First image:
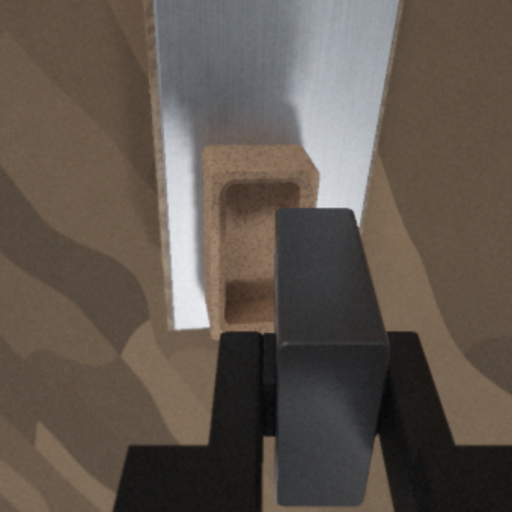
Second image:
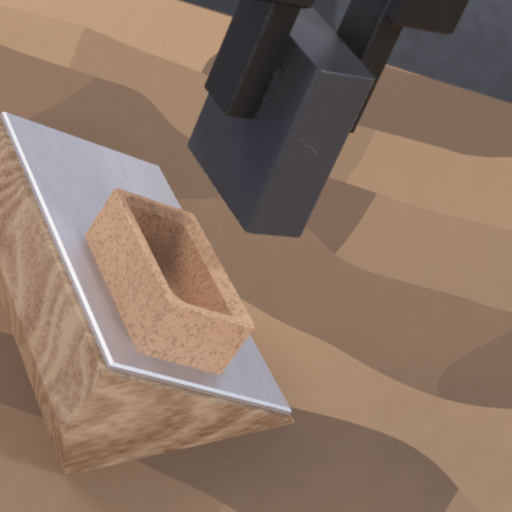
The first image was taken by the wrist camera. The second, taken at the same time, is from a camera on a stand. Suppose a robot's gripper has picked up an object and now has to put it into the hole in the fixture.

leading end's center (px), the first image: (310, 288)
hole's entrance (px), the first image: (261, 263)
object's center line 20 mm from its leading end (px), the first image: (315, 338)
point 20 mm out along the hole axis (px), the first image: (276, 304)
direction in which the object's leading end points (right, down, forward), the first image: [0.00, -0.64, 0.77]
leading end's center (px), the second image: (242, 190)
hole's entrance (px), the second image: (183, 255)
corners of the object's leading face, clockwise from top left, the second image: (184, 144), (239, 150), (302, 238), (245, 233)
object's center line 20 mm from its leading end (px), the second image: (270, 127)
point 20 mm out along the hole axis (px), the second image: (222, 196)
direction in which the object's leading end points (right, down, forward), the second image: [-0.36, 0.80, 0.47]
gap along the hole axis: 21 mm
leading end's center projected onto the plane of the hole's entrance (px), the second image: (200, 251)
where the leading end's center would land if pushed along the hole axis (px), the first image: (290, 245)

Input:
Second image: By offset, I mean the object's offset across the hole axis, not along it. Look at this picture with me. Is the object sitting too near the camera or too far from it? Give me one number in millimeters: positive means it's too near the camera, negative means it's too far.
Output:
-9 mm

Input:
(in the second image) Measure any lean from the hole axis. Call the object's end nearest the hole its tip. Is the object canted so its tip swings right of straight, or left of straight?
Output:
Right

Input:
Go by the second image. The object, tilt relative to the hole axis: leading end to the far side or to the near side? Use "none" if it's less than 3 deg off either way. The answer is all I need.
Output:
far side

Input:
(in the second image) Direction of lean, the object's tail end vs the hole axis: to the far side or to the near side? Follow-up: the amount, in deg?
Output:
6 deg to the near side

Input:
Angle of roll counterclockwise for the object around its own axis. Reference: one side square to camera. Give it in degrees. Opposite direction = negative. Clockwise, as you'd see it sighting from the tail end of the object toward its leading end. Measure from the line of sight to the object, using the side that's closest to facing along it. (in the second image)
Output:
36

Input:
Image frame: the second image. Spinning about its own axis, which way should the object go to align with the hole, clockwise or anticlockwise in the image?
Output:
It should go clockwise.

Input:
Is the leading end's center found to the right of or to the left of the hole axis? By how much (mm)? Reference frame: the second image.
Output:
3 mm right

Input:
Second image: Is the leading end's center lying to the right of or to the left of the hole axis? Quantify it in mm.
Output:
3 mm right
